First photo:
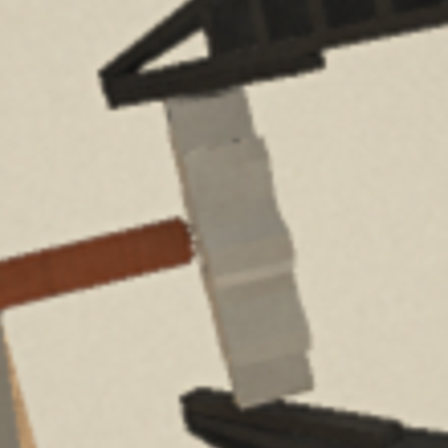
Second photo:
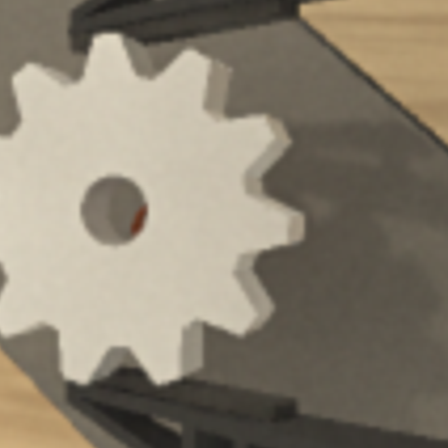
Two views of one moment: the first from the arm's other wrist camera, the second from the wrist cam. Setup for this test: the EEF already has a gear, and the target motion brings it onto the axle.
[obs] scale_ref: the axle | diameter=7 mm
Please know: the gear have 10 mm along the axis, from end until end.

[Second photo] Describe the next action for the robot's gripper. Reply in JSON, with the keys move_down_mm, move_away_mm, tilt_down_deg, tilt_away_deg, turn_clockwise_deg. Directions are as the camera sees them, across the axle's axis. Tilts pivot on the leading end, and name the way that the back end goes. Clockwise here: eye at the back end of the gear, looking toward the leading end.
{"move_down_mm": 2.5, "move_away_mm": -1.6, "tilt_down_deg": 0, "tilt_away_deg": 0, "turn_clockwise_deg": 0}
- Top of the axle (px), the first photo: [191, 238]
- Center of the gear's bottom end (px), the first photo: [200, 251]
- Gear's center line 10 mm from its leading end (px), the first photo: [268, 235]
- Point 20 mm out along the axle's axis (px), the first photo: [329, 205]
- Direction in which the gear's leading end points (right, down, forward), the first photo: [-0.97, 0.24, -0.04]
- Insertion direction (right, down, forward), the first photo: [-0.97, 0.24, -0.04]
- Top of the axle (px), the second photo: [152, 228]
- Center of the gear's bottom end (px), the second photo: [139, 210]
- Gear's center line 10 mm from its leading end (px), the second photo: [114, 210]
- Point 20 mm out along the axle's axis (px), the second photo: [101, 230]
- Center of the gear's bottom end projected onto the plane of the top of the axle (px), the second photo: [141, 210]
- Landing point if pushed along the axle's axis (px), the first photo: [194, 253]
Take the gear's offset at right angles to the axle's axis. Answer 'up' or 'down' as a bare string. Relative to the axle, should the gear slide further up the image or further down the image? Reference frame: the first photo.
up
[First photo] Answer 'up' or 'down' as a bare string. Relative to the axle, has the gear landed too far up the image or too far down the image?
down
